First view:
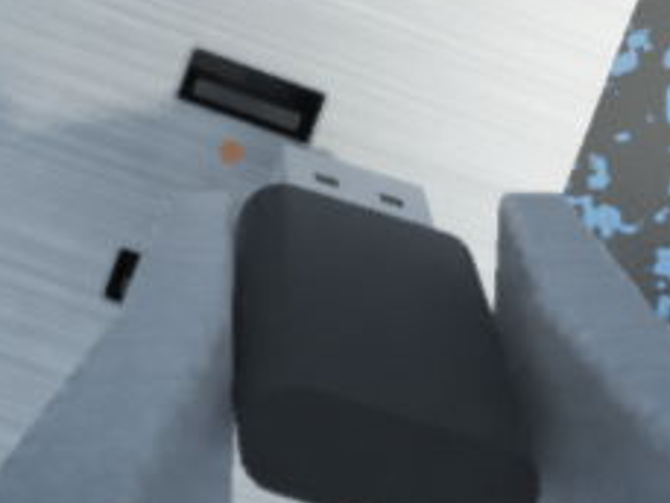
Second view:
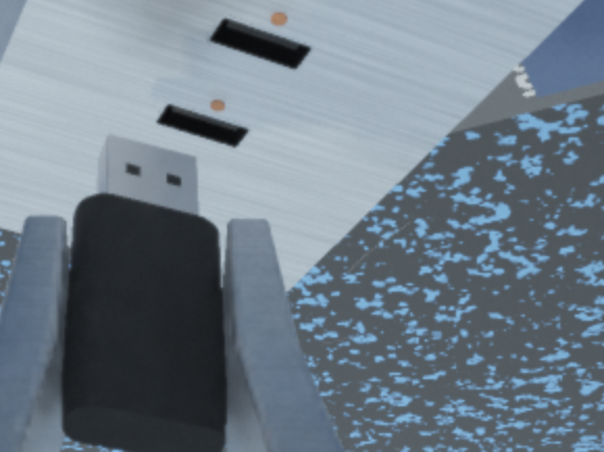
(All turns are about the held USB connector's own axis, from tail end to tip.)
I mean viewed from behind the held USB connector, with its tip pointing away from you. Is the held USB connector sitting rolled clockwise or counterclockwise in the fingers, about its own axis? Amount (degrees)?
18° clockwise
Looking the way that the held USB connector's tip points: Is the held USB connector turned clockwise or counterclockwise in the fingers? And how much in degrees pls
18° clockwise
